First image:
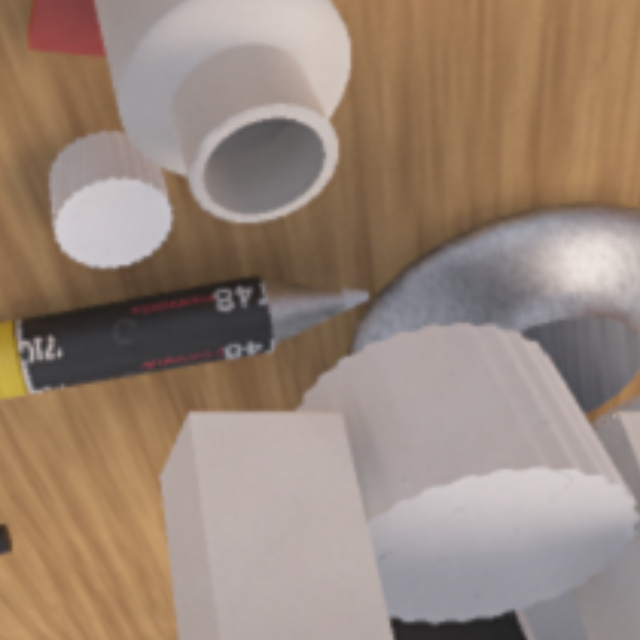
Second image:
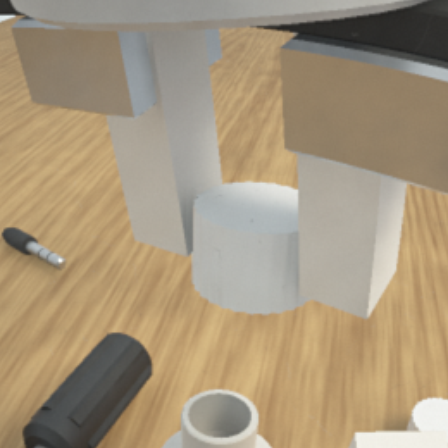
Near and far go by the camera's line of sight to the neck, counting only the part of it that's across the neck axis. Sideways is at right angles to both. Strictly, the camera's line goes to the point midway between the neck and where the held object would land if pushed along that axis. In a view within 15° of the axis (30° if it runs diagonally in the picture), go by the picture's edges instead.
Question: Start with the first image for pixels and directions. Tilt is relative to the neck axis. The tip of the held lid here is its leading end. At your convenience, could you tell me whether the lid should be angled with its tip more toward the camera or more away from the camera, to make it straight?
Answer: Toward
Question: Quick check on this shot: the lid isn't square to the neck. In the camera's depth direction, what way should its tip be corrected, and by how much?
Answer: Toward the camera, 2°
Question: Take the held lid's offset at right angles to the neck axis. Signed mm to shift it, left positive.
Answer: 5.2 mm
